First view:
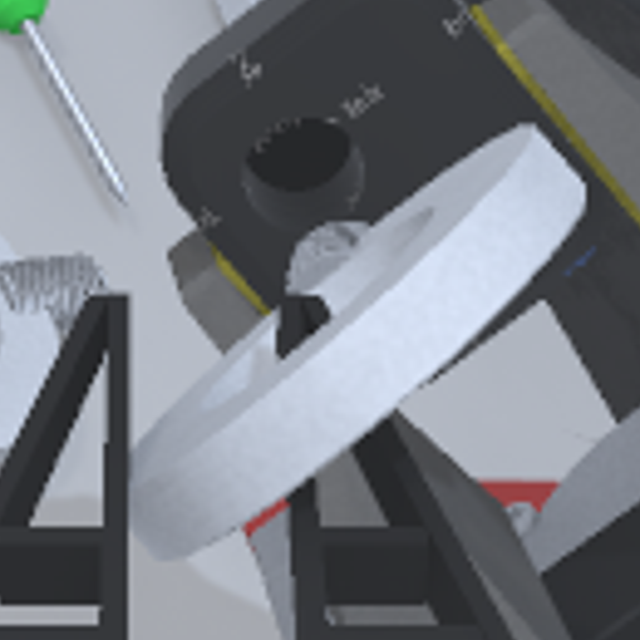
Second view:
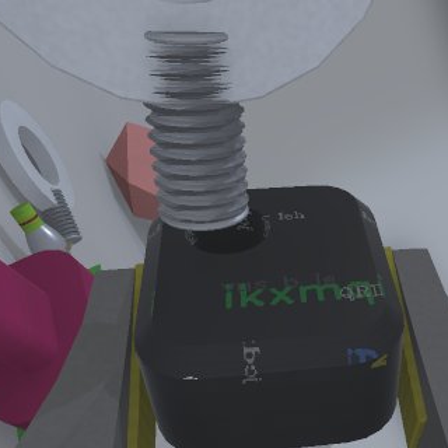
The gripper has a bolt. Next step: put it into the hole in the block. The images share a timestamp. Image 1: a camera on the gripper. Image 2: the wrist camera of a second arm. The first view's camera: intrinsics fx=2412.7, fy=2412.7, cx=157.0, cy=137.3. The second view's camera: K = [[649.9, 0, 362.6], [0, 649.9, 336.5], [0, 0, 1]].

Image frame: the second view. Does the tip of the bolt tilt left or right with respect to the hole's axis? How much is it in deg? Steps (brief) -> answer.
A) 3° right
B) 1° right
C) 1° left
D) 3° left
Tip at [205, 214]
10 mm back along its center line: [196, 122]
If it were straight, that would be at [191, 129]
The difference has a component of 5.8 px right
At about 10.11 px/mm, that's 5.8 / 10.11 = 0.6 mm
Its back end leans asin(0.6 / 10) = 3° that way, so its tip points left
Final answer: D

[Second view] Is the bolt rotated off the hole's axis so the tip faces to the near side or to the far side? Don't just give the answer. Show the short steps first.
If it were straight, the bolt would be seen about 57° from end-on
It's seen about 68° from end-on
Its back end leans 68 - 57 = 11° to the far side, so its tip points to the near side
Final answer: near side

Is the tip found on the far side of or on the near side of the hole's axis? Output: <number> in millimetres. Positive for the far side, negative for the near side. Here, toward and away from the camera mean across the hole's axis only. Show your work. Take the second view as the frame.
The second view: tip at [205, 214], hole at [227, 228]
The first view: tip at [347, 275], hole at [304, 175]
Let g be the gap along the axis, d the offset away from the second view's camera, and s the offset to the right in the second view
s ≈ -2.4 mm
In the second view it looks 1.9 mm out along the axis: 0.83 g + 0.56 d + 0.01 s = 1.9
In the first view it looks 9.1 mm out along the axis: 0.28 g - 0.81 d - 0.51 s = 9.1
Solving: g = 7.2 mm, d = -7.2 mm
Final answer: -7.2
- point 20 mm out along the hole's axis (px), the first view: [318, 244]
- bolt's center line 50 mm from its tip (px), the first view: [340, 387]
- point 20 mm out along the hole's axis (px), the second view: [206, 70]
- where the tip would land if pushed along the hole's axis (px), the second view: [213, 265]
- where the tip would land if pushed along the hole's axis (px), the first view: [341, 250]

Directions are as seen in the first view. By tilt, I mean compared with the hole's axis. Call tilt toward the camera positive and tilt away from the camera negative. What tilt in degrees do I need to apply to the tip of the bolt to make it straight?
+11°

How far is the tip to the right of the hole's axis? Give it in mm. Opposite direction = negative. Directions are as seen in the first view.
1.7
